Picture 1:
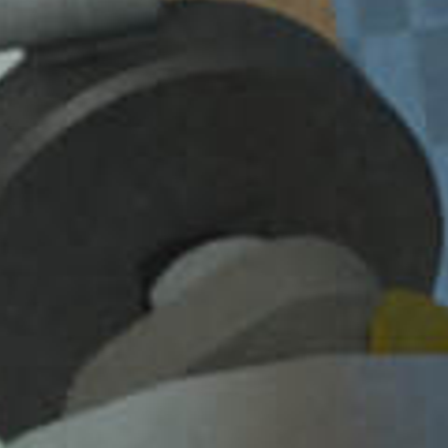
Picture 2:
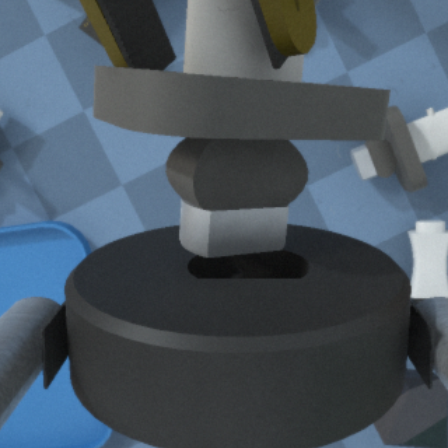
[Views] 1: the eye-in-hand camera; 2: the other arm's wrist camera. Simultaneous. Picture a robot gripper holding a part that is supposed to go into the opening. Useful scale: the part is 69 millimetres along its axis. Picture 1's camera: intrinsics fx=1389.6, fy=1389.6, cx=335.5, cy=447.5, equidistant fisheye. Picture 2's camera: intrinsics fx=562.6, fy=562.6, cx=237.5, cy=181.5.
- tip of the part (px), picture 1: (224, 303)
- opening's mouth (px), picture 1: (200, 314)
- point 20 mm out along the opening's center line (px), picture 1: (245, 403)
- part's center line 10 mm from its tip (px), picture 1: (248, 352)
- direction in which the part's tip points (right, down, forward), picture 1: [-0.36, -0.68, 0.64]
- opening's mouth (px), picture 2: (248, 264)
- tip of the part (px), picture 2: (231, 244)
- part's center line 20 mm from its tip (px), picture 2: (239, 152)
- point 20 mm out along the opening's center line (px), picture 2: (248, 171)
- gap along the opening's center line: 4 mm
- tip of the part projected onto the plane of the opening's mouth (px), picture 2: (231, 260)
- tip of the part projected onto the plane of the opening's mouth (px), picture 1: (216, 289)
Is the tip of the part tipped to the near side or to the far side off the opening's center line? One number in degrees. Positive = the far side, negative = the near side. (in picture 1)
-5
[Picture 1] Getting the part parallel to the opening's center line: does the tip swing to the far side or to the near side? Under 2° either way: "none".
far side
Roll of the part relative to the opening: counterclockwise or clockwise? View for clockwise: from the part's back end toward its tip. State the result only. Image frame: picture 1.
counterclockwise
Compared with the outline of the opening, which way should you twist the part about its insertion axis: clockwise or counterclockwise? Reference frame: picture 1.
Twist it clockwise.
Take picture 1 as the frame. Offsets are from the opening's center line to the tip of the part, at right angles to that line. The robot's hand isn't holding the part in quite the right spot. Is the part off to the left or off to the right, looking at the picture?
It's off to the right.
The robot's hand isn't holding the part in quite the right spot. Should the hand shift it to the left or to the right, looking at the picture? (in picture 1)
It should shift it to the left.
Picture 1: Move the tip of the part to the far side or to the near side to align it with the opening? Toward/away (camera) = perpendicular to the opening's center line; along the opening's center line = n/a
far side
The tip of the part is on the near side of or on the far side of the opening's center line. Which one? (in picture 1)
near side
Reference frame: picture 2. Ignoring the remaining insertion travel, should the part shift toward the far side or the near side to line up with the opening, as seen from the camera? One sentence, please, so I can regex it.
It should shift toward the near side.
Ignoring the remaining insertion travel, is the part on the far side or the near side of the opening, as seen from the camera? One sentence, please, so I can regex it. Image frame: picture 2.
It is on the far side.
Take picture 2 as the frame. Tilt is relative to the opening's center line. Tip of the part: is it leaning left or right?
Left.
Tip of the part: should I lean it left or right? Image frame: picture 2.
Right.
